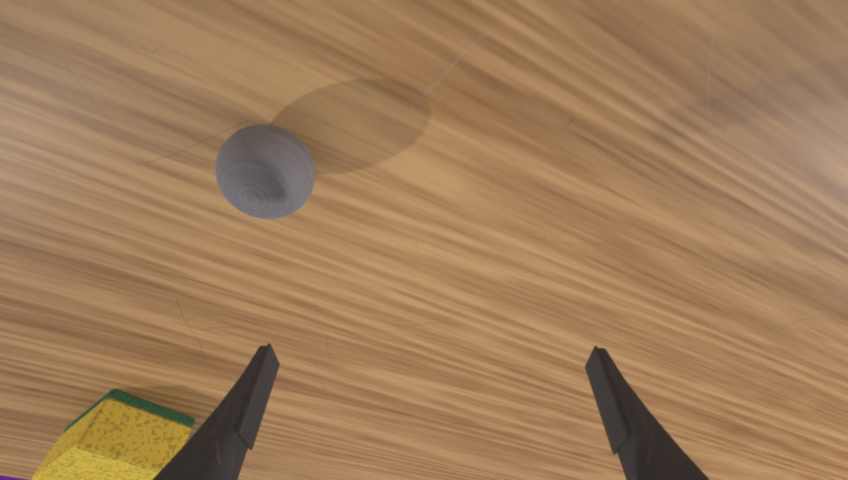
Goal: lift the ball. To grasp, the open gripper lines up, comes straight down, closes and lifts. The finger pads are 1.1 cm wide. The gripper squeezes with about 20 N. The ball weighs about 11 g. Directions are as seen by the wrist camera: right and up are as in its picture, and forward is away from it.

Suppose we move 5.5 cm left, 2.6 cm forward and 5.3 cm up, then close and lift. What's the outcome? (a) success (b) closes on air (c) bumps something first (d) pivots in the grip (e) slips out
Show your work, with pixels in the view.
Open fingertips: (149, 184) and (402, 184)
Their height above the table: 1.9 cm
Way in: clear.
The fingers overlap it by 1.4 cm from their tips.
Width at the pads: 3.1 cm
Once gripped, the pads press on it about 10° from head-on.
Weight: about 11 g
Center of mass: (267, 172), 0.3 cm horizontally from the middle of where it's gripped
The pads can hold that.
Answer: a
